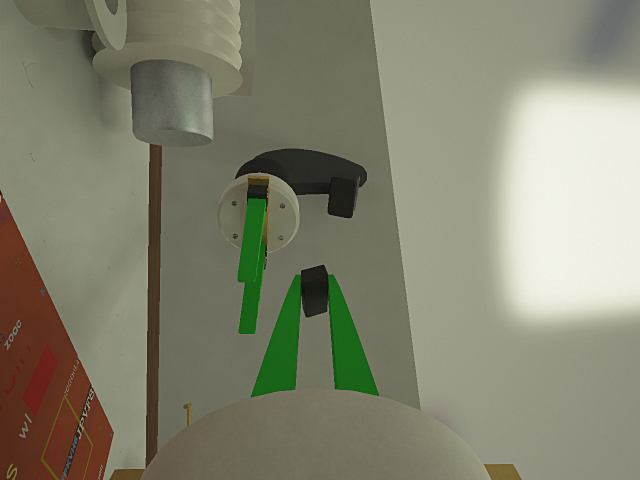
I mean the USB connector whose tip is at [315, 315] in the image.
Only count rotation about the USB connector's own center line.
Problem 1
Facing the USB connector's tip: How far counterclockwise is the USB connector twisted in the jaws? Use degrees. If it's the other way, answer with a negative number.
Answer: -17
